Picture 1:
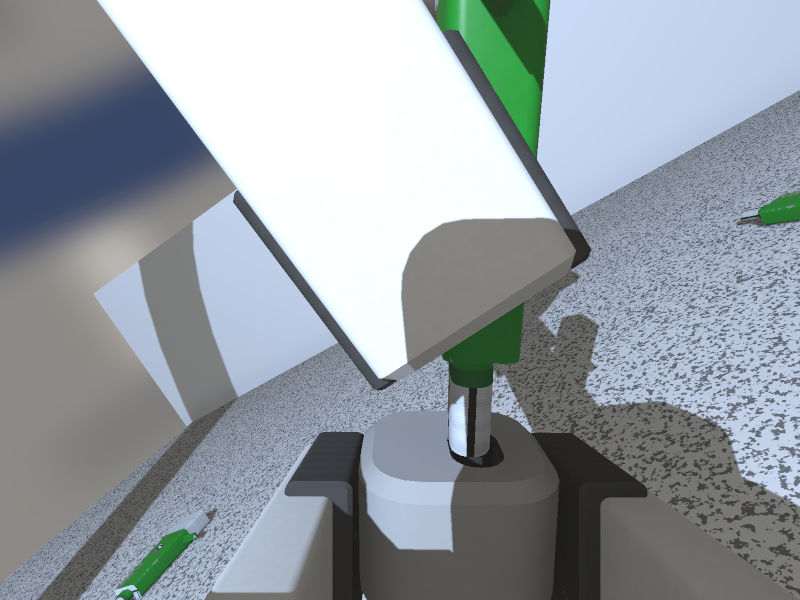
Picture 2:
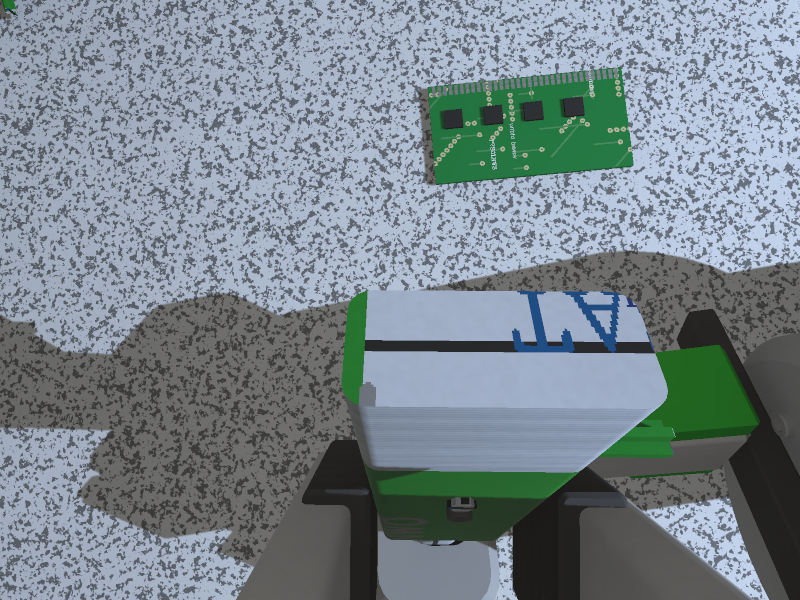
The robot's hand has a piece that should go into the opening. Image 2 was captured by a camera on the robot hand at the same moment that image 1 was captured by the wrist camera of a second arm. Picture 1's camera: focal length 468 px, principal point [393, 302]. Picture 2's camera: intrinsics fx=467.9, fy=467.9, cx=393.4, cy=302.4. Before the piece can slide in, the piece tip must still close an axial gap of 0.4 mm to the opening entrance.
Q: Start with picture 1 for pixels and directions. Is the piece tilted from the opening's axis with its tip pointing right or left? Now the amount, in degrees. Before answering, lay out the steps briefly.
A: Tip at [467, 439]
50 mm back along its center line: [482, 31]
If it were straight, that would be at [477, 42]
The difference has a component of 4.5 px right
At about 8.89 px/mm, that's 4.5 / 8.89 = 0.5 mm
Its rear end leans asin(0.5 / 50) = 1° that way, so its tip points left
=> 1 degree left
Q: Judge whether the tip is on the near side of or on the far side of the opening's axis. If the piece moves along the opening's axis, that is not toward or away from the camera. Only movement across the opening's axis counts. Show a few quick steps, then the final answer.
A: Tip at [467, 439], opening at [474, 447]
Gap along the axis ≈ 0.4 mm
Pushed straight in, it lands at [467, 442]
Its miss has a component of 4.2 px to the far side
Scale that way ≈ 3.39 px/mm
Offset = 4.2 / 3.39 = 1.2 mm
=> Far side
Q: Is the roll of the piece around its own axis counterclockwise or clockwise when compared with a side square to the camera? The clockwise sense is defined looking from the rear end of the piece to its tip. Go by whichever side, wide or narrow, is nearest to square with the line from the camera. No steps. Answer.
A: Counterclockwise
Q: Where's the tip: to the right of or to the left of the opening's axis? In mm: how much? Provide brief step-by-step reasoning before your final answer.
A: Tip at [467, 439], opening at [474, 447]
Gap along the axis ≈ 0.4 mm
Pushed straight in, it lands at [467, 442]
Its miss has a component of 7.2 px left
Scale that way ≈ 7.58 px/mm
Offset = 7.2 / 7.58 = 0.9 mm
=> 0.9 mm left
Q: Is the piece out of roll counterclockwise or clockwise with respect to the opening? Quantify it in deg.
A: 1 degree clockwise
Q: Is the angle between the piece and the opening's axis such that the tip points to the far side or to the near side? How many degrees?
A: 4 degrees to the far side
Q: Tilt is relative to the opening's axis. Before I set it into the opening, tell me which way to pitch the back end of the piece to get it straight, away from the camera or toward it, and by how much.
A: Away from the camera by 4°
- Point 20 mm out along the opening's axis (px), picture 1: [478, 298]
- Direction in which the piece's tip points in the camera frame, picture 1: [0.00, 0.97, 0.23]
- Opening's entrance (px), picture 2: [441, 526]
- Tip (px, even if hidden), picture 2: [434, 530]
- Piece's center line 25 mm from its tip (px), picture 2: [446, 496]
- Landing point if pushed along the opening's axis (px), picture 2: [434, 530]
